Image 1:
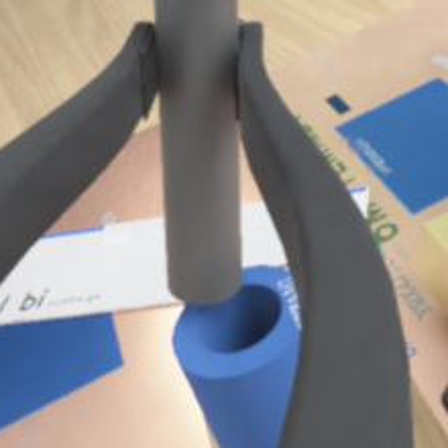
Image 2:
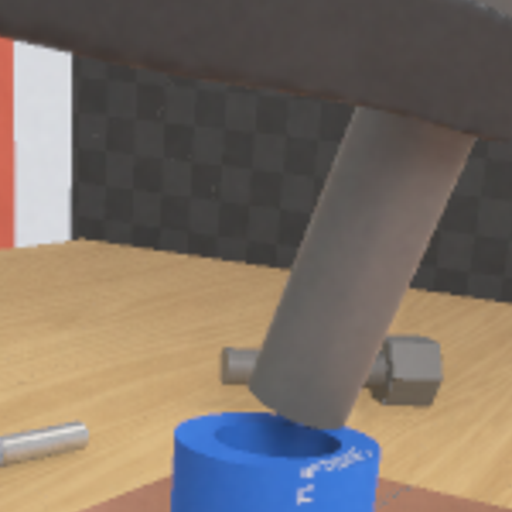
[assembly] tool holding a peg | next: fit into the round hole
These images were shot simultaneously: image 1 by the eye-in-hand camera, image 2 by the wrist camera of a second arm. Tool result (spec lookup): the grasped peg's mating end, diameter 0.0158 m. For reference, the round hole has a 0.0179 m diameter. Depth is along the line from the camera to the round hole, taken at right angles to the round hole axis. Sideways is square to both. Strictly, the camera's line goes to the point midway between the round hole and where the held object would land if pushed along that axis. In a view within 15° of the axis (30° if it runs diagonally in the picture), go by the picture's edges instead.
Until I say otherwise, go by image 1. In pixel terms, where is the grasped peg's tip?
(204, 281)
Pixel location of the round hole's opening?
(239, 317)
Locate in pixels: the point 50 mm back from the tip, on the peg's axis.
(197, 58)
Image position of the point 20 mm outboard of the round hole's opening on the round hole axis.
(206, 240)
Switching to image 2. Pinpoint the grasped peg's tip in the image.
(297, 401)
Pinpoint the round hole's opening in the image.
(278, 439)
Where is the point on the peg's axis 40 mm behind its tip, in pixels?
(413, 129)
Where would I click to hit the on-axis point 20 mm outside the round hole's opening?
(291, 290)
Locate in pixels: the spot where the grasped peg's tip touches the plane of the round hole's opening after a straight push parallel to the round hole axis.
(295, 419)
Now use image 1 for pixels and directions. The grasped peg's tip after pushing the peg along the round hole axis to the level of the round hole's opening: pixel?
(209, 290)
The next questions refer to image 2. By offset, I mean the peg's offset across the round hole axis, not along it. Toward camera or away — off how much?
12.0 mm away from the camera.
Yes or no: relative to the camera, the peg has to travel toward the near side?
Yes
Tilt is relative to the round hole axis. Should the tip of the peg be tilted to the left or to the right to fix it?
The tip should be tilted to the right.
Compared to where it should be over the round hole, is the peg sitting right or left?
right
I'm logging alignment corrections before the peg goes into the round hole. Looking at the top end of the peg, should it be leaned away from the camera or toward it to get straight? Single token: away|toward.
away
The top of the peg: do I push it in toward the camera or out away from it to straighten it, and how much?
Out away from the camera, 8 degrees
